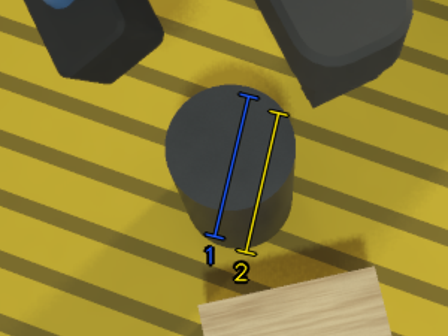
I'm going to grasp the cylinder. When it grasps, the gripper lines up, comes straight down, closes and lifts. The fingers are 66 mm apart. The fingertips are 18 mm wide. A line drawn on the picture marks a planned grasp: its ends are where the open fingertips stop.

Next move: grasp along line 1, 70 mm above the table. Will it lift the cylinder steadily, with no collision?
Yes
